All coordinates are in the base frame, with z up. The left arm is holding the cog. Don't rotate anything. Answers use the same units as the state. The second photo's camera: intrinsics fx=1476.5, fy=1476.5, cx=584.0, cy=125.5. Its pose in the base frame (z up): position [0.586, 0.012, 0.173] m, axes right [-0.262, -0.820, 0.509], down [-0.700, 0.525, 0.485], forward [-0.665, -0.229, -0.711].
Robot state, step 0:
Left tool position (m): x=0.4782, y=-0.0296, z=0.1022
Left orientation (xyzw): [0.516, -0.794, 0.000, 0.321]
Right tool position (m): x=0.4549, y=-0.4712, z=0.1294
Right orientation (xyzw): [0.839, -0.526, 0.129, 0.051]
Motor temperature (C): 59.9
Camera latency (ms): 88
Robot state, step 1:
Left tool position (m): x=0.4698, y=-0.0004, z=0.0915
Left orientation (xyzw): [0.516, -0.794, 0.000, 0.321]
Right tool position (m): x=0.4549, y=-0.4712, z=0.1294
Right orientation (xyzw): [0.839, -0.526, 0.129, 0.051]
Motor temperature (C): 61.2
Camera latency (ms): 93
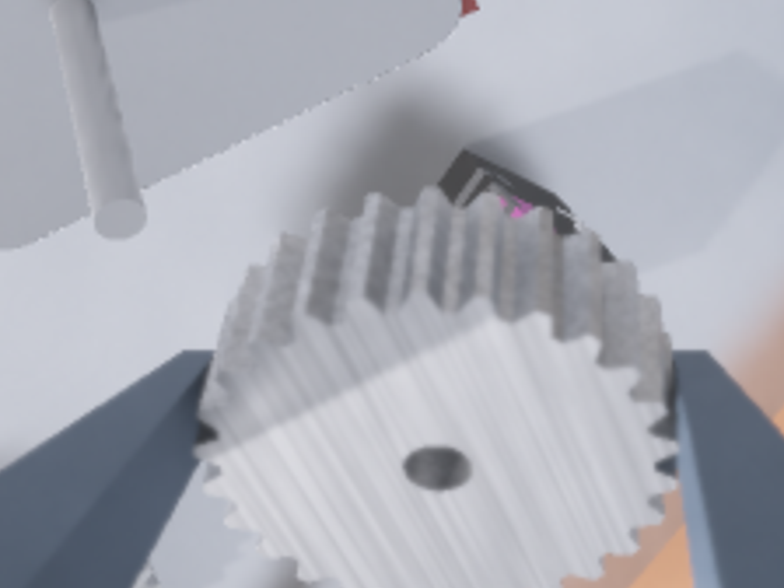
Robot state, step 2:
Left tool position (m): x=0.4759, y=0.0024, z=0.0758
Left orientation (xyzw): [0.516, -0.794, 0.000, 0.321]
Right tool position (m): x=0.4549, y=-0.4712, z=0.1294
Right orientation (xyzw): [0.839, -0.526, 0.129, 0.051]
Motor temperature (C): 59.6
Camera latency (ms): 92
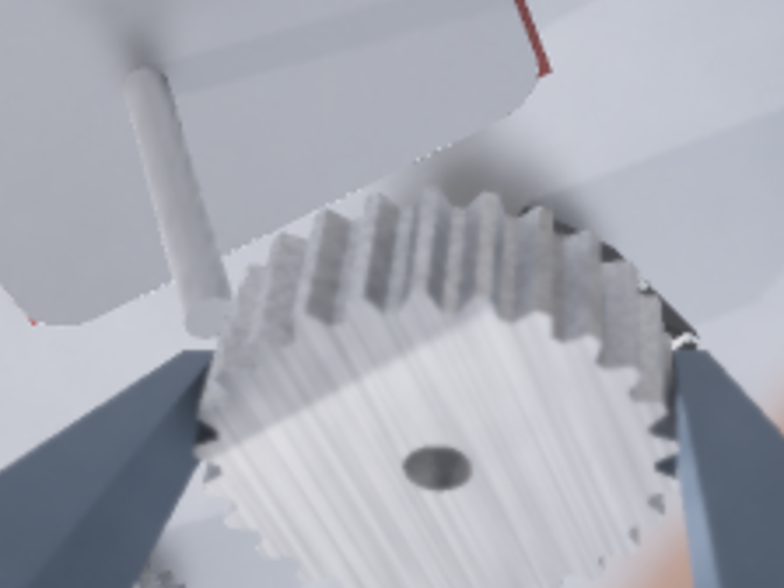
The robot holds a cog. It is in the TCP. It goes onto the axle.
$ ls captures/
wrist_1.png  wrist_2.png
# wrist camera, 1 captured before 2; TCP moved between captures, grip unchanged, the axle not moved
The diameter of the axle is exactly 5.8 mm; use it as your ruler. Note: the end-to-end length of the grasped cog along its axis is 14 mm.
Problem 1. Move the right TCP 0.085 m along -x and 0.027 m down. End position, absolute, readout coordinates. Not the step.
x=0.3699, y=-0.4712, z=0.1024
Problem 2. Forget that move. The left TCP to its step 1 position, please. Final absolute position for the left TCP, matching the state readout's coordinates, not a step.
x=0.4698, y=-0.0004, z=0.0915
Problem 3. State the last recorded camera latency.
92 ms
